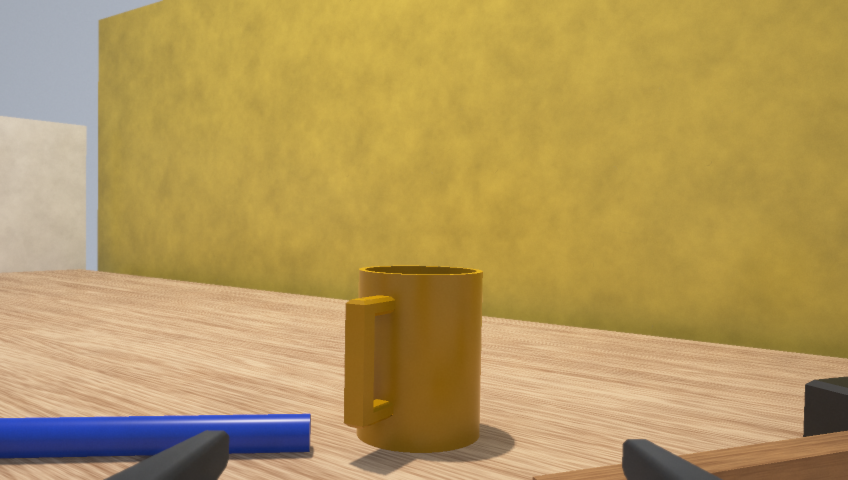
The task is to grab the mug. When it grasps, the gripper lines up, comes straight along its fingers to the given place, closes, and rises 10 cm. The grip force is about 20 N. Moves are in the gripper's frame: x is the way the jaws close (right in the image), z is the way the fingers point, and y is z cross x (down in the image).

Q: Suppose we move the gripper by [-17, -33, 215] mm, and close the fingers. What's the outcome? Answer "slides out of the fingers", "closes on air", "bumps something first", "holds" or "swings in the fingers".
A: closes on air
